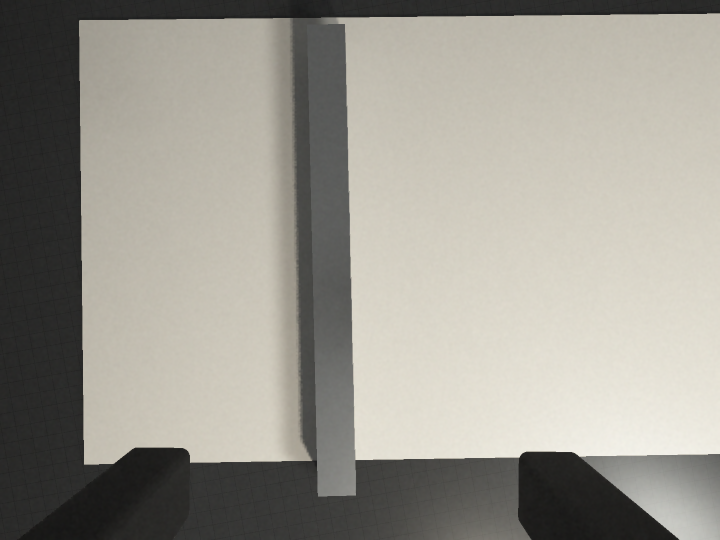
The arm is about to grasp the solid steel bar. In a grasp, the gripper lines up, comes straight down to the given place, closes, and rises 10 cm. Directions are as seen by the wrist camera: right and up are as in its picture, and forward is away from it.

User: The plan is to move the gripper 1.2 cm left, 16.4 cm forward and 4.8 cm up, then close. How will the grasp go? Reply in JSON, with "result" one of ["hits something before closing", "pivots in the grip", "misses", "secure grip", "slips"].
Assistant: {"result": "secure grip"}
